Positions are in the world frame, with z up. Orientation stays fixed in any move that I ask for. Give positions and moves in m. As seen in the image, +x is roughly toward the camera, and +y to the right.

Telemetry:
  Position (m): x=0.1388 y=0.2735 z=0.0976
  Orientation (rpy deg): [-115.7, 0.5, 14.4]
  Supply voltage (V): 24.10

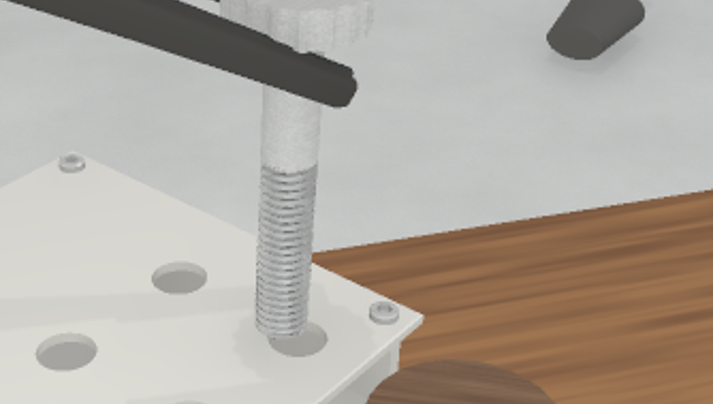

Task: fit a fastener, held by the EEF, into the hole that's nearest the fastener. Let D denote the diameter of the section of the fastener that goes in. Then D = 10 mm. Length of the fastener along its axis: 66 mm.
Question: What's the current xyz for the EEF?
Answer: x=0.1388 y=0.2735 z=0.0976
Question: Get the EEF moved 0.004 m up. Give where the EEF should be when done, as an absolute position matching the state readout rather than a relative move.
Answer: x=0.1388 y=0.2735 z=0.1016
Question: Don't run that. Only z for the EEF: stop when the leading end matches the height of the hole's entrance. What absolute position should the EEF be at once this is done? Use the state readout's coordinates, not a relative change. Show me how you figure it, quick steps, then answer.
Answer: Now at x=0.1388 y=0.2735 z=0.0976
Move by x=0.0000 y=0.0000 z=-0.0027
x: 0.1388 + 0.0000 = 0.1388
y: 0.2735 + 0.0000 = 0.2735
z: 0.0976 - 0.0027 = 0.0949
Answer: x=0.1388 y=0.2735 z=0.0949
